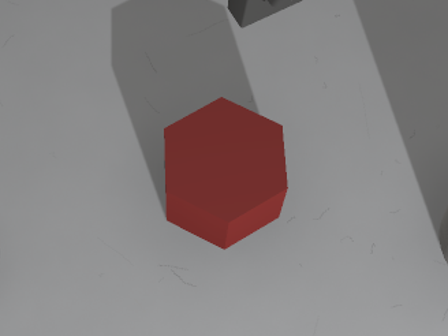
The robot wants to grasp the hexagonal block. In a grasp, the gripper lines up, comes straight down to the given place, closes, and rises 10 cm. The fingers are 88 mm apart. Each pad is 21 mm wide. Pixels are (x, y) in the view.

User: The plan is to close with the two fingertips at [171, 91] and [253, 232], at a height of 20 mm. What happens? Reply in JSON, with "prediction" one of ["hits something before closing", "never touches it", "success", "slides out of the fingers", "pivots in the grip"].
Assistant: {"prediction": "success"}
